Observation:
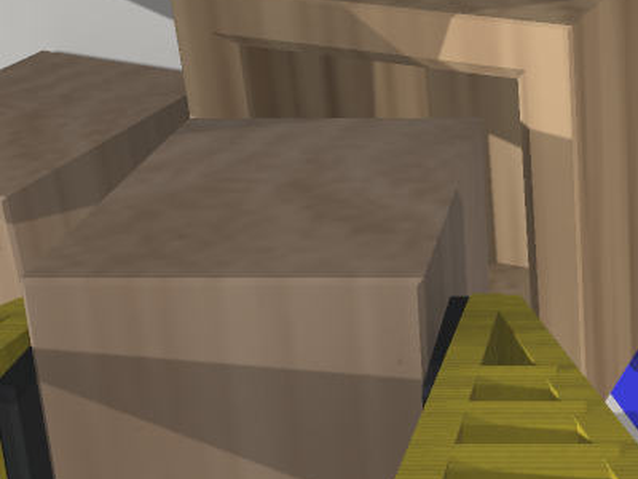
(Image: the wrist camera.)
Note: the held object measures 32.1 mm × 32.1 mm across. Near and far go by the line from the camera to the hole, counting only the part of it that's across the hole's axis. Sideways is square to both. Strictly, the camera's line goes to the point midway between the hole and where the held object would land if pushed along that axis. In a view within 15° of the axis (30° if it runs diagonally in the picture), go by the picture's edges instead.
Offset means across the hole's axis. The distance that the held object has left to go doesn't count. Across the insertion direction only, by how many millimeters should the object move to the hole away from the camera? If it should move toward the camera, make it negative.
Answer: -1 mm

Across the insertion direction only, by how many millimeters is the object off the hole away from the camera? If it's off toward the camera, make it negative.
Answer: +1 mm

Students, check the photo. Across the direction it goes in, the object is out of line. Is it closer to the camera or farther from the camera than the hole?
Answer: Farther

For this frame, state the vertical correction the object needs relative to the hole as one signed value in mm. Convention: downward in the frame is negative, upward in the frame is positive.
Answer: +1 mm

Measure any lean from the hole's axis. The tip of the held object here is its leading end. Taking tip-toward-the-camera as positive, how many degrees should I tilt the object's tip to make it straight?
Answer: 18 degrees

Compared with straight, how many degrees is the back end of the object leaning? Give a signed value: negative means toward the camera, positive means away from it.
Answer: -18°

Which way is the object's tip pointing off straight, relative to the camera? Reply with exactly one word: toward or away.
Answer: away
